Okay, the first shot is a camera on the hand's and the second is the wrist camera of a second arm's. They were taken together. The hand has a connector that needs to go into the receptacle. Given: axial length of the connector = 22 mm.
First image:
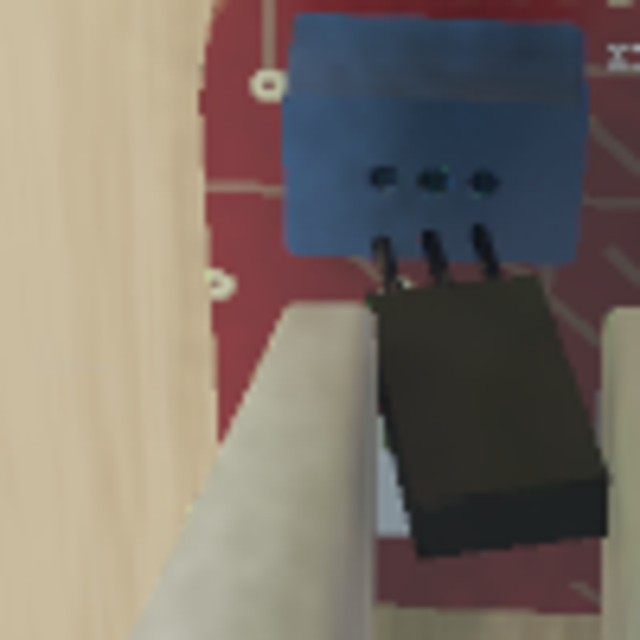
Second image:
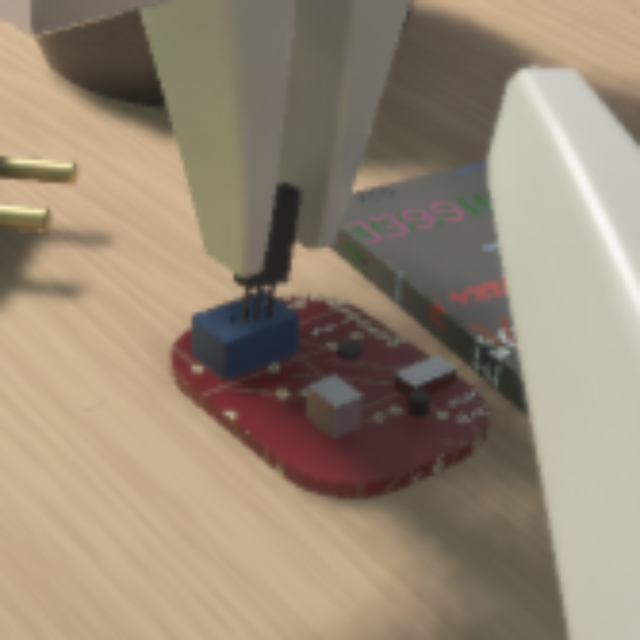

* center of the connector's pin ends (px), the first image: [429, 237]
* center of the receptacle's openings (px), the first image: [433, 182]
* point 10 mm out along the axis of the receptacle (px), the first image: [428, 309]
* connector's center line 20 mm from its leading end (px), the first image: [503, 488]
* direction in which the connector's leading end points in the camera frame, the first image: [-0.19, -0.63, 0.75]
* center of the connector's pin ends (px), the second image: [255, 319]
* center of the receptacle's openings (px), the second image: [245, 315]
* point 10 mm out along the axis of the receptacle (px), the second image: [246, 262]
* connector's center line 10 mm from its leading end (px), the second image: [263, 261]
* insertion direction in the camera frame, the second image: [0.04, 0.89, 0.45]
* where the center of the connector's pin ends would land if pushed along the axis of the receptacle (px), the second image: [255, 323]
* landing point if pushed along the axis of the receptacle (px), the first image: [430, 229]

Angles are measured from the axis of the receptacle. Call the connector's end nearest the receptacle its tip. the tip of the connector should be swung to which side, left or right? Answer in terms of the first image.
right

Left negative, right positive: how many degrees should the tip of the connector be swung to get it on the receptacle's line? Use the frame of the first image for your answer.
11°

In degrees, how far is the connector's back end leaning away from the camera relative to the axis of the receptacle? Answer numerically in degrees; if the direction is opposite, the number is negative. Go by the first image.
-4

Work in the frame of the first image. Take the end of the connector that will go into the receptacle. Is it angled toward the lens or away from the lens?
Away from the lens

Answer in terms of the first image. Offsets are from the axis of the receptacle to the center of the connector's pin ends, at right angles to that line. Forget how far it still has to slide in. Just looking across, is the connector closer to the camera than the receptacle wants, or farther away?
farther away

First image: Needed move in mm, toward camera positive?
3.0 mm

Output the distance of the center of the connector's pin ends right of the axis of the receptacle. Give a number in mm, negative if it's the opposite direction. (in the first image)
-0.1

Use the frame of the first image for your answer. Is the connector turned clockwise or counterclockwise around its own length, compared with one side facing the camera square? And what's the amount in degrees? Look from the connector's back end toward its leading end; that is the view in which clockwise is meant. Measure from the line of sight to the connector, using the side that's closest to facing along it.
clockwise, 13 degrees
